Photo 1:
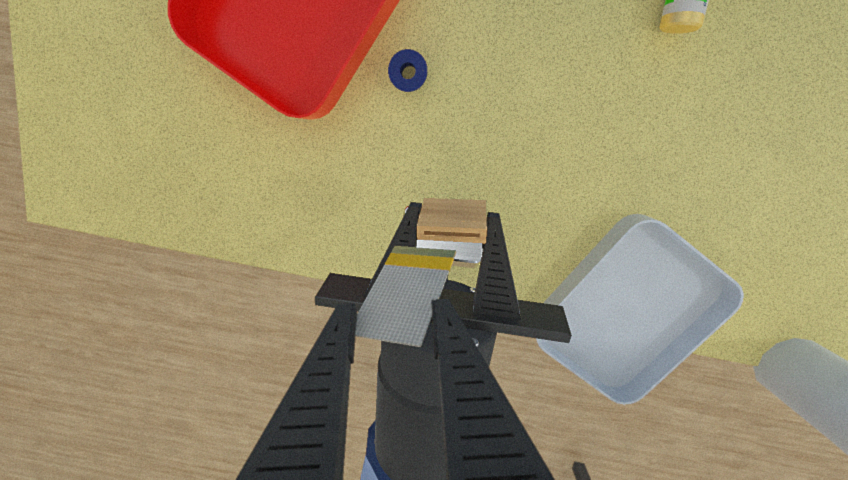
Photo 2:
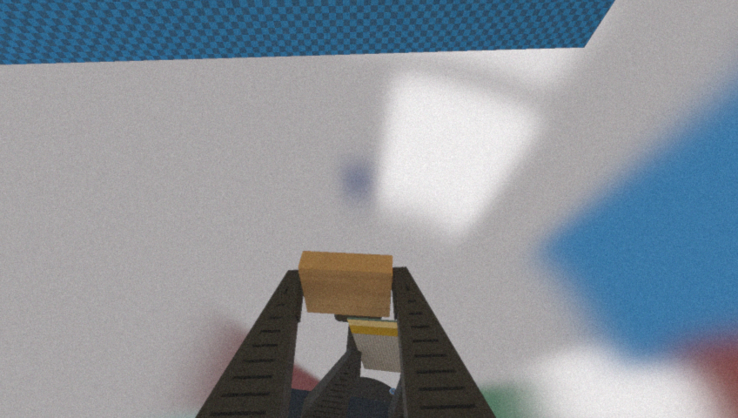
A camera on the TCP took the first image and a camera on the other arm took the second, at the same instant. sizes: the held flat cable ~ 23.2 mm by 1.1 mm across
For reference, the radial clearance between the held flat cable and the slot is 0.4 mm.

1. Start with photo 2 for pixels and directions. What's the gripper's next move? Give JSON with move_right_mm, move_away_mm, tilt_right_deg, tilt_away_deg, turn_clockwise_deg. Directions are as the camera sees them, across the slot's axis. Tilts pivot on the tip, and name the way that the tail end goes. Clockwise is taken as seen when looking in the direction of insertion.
{"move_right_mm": -9.1, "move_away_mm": -10.9, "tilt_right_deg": -10, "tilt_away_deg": 6, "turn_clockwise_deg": 8}

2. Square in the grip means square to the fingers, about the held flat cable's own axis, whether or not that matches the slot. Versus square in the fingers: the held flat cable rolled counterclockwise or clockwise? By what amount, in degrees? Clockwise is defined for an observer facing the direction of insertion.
Counterclockwise, 10°

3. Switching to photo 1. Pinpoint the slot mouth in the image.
(451, 234)

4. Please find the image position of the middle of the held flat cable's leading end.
(424, 249)

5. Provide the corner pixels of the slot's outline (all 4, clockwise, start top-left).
(423, 231), (479, 234), (479, 237), (423, 235)

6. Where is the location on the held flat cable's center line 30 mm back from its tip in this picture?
(394, 313)

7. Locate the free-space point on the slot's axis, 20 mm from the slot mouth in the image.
(447, 264)

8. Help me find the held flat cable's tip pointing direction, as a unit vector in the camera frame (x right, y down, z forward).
[0.30, -0.63, 0.72]

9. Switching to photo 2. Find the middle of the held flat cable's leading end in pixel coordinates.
(372, 319)

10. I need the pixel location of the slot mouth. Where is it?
(349, 305)

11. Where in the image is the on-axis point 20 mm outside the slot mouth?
(351, 335)

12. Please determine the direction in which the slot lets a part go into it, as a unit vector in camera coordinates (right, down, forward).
[0.00, -0.77, -0.64]

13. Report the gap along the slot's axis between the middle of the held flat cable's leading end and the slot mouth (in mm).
27 mm

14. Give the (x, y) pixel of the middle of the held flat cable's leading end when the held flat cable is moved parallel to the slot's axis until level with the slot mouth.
(372, 281)

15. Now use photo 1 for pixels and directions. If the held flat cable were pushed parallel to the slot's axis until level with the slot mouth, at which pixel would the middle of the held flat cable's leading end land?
(432, 210)

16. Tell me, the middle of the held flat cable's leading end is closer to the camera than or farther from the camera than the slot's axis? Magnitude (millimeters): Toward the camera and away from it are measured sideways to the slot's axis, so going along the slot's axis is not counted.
Closer, 11 mm

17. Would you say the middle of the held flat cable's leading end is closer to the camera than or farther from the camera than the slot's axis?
Closer
